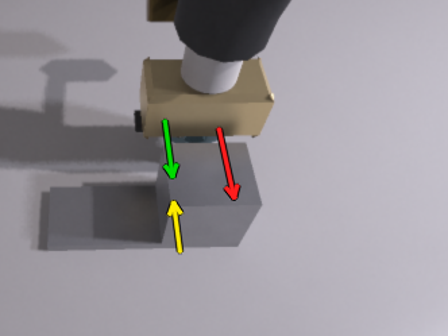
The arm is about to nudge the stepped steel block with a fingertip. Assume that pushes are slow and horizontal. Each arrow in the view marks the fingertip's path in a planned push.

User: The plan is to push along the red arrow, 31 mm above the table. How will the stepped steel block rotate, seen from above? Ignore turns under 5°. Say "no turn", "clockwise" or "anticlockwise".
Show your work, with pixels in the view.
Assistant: The push goes from (219, 129) to (234, 197).
In the view, it goes mostly down.
The center of mass is at (185, 200).
The push's line passes right of the center of mass.
Pushing down, right of the center of mass, turns it clockwise.
Answer: clockwise
